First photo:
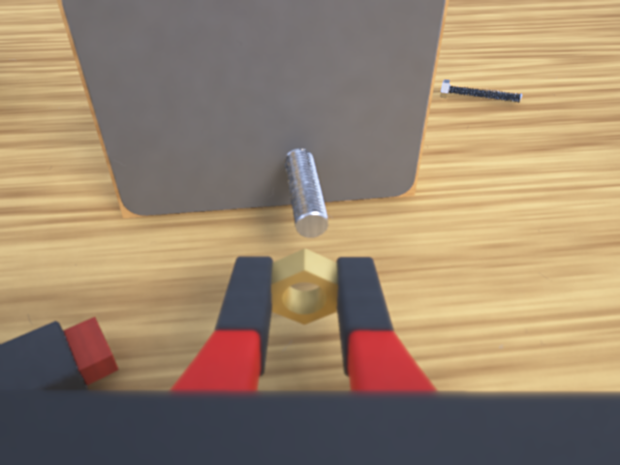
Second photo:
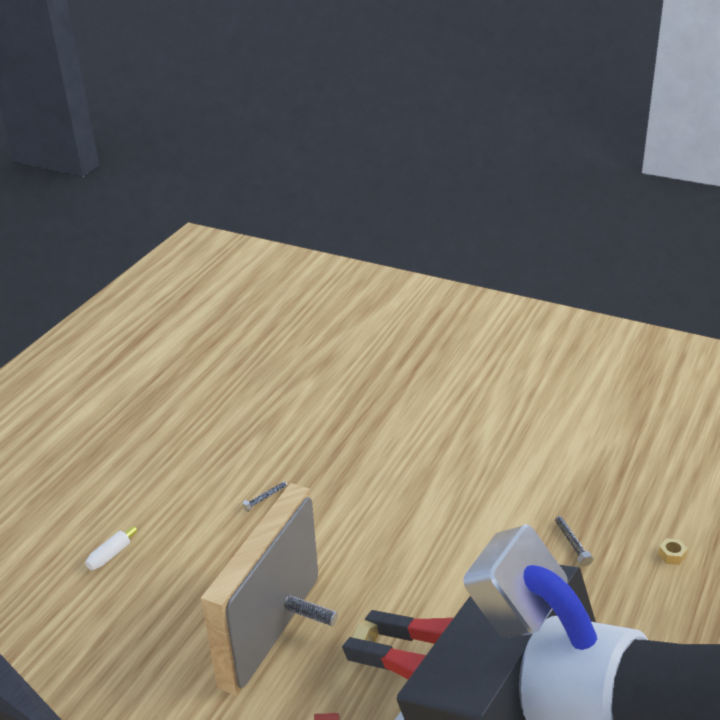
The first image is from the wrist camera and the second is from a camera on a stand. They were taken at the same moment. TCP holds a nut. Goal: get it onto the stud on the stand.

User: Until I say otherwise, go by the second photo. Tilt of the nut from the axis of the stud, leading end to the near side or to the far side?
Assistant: Far side
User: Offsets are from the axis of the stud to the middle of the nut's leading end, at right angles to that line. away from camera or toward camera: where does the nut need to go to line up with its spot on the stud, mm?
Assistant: away from camera, 3.1 mm
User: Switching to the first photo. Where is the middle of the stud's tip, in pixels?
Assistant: (312, 226)
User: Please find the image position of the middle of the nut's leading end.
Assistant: (304, 275)
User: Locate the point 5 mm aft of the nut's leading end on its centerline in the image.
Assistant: (304, 288)
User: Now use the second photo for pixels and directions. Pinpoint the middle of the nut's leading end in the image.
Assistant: (359, 634)
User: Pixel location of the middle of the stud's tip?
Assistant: (334, 619)
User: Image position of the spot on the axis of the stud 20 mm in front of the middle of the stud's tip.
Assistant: (363, 629)
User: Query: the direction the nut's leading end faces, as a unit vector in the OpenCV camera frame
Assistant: [-0.83, -0.22, 0.51]
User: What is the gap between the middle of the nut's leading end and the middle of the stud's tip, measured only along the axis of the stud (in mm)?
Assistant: 19.8
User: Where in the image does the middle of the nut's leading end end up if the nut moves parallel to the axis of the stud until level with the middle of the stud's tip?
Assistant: (331, 624)
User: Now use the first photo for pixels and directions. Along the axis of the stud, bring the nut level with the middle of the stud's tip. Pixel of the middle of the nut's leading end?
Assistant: (296, 226)
